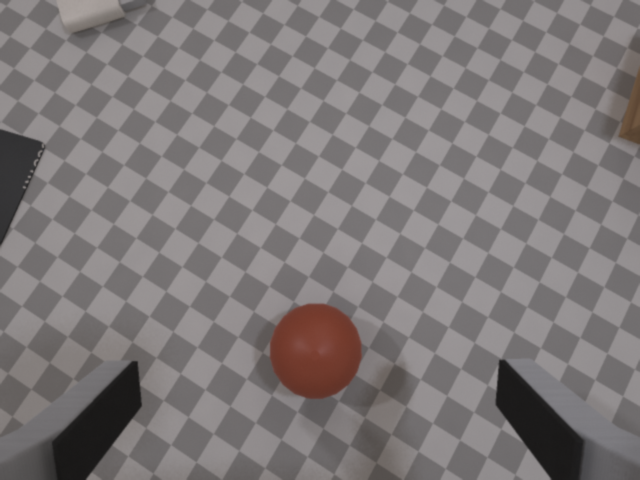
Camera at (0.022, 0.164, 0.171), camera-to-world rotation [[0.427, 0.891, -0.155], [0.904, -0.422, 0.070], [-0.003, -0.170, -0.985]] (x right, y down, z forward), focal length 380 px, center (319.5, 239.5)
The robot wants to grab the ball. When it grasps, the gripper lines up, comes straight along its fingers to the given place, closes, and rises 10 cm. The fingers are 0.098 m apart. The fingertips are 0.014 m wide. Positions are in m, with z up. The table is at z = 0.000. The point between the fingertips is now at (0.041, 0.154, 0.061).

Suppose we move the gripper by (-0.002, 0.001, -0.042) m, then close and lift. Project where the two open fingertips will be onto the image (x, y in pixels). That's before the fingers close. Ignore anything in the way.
(191, 356) and (446, 355)

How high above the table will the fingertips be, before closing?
0.020 m

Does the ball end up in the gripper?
Yes

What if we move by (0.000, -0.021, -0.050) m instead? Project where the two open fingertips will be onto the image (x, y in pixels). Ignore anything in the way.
(149, 381) and (394, 380)

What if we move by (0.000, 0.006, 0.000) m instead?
(161, 373) and (515, 371)

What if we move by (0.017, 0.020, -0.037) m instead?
(255, 382) and (520, 381)
